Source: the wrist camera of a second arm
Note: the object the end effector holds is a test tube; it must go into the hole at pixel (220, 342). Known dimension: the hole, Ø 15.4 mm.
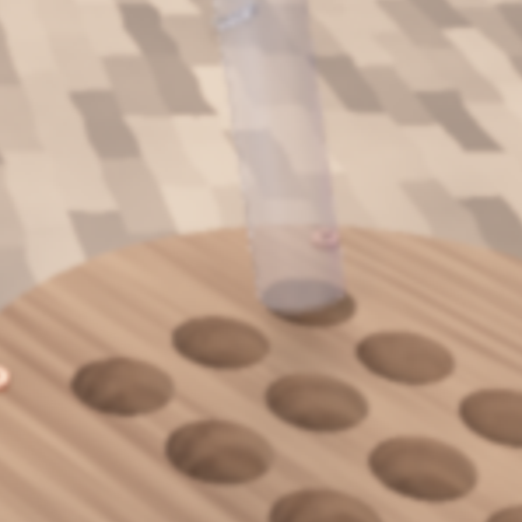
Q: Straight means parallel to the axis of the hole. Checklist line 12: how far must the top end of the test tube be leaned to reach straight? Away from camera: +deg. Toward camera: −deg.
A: -10°
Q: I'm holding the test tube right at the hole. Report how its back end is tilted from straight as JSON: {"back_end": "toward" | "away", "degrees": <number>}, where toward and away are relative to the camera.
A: {"back_end": "away", "degrees": 10}
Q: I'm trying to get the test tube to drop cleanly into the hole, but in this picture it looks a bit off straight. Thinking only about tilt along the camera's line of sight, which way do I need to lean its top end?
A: Toward the camera
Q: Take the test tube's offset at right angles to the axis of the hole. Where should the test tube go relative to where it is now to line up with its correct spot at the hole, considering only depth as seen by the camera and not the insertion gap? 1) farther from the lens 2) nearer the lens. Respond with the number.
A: 2
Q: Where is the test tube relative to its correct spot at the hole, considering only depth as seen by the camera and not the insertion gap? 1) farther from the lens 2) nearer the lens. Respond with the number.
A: 1
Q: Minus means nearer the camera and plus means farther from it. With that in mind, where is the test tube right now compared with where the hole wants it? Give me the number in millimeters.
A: +4 mm
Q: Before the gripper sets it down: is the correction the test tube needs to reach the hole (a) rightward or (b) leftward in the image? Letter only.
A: b
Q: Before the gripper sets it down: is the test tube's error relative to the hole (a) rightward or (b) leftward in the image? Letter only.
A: a
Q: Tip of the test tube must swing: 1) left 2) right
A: 1
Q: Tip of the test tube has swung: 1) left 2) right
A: 2
